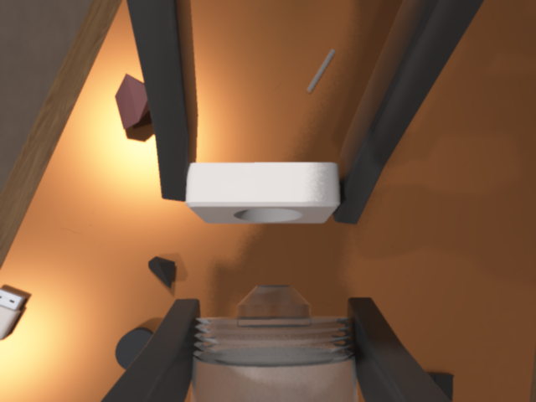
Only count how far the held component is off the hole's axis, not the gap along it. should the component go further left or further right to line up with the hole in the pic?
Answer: further left
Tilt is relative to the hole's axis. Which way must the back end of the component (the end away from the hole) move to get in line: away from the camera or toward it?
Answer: Away from the camera
